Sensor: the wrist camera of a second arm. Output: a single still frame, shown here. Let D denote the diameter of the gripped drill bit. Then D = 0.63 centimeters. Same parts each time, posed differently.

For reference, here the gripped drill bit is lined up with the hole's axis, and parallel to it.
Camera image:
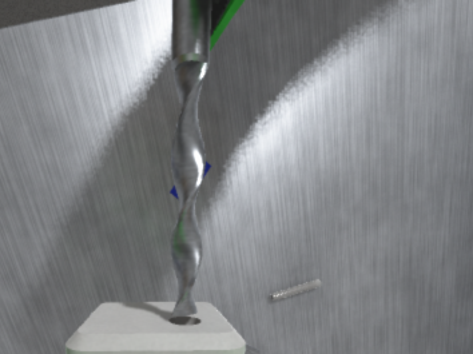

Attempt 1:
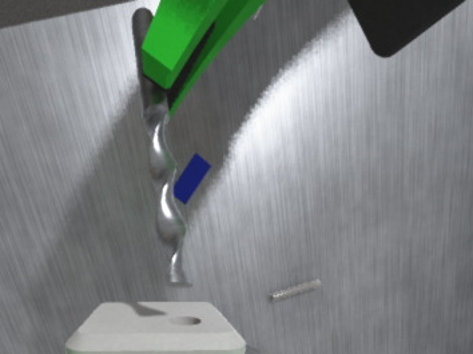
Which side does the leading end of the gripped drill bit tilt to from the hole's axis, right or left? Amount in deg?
right, 8.4°

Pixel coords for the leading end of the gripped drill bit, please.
[179, 285]
